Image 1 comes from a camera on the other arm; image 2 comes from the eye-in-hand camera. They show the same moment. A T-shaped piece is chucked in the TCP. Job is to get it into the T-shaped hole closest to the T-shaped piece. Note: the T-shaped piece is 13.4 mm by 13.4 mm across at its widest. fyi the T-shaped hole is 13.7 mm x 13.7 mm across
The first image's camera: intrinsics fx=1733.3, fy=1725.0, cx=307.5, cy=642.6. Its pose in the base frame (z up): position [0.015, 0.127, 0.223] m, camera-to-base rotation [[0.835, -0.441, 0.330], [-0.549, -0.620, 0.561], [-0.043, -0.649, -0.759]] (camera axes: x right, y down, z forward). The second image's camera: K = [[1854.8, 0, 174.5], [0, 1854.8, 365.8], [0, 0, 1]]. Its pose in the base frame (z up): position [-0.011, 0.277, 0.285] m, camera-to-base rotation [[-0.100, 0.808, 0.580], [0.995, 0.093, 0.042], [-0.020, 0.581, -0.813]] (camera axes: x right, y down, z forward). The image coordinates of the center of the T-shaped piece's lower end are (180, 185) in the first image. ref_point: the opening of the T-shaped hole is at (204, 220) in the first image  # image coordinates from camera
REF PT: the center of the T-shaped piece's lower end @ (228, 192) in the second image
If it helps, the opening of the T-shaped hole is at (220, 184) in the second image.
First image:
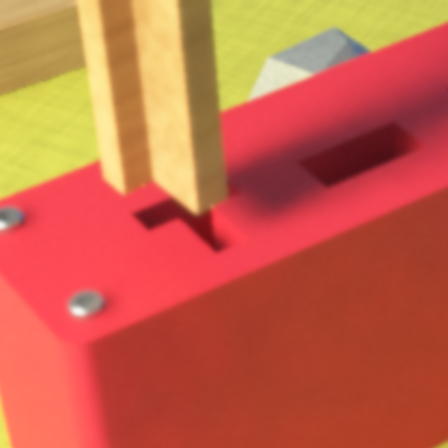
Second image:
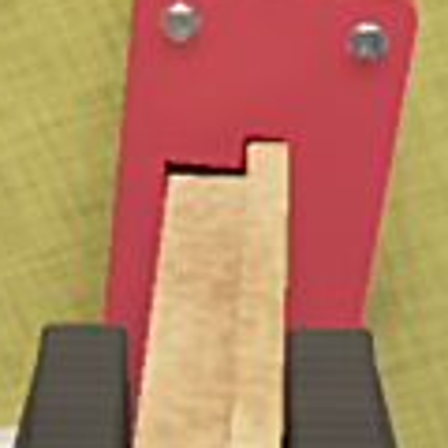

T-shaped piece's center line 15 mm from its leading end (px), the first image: (168, 79)
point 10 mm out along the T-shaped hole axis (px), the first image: (196, 151)
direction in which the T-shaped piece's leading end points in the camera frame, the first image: [0.03, 0.62, 0.79]
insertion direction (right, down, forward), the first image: [0.04, 0.65, 0.76]
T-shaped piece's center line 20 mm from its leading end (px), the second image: (221, 283)
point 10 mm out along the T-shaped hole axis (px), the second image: (220, 227)
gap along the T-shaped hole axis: 6 mm
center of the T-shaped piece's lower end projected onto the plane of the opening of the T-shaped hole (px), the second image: (228, 167)
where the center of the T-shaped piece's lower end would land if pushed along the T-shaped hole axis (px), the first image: (184, 224)
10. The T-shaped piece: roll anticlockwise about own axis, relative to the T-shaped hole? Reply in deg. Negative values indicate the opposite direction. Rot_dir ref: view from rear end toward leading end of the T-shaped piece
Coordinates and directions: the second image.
+6
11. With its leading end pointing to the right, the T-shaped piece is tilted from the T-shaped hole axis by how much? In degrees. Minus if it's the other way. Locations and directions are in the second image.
+2
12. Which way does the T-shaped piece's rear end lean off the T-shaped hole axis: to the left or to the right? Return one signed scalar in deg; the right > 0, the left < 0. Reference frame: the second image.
-2
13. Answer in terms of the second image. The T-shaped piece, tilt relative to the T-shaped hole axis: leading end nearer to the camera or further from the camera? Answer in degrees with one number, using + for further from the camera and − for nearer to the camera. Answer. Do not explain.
+1
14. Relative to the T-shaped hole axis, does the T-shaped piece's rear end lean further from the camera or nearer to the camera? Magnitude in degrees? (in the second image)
1 degree nearer
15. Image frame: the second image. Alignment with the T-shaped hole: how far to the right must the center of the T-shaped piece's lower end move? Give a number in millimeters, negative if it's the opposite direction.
-1
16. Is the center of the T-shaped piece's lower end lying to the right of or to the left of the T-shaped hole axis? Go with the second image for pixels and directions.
right
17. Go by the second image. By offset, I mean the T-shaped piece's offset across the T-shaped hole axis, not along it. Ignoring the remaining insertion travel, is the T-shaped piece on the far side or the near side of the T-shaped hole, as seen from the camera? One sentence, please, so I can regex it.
It is on the near side.
